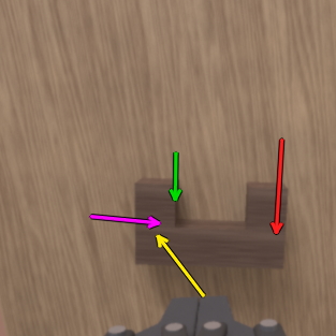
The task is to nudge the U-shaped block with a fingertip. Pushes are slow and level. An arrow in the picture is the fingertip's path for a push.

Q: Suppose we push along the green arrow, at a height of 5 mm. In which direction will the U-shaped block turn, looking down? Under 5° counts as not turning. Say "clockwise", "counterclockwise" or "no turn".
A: counterclockwise
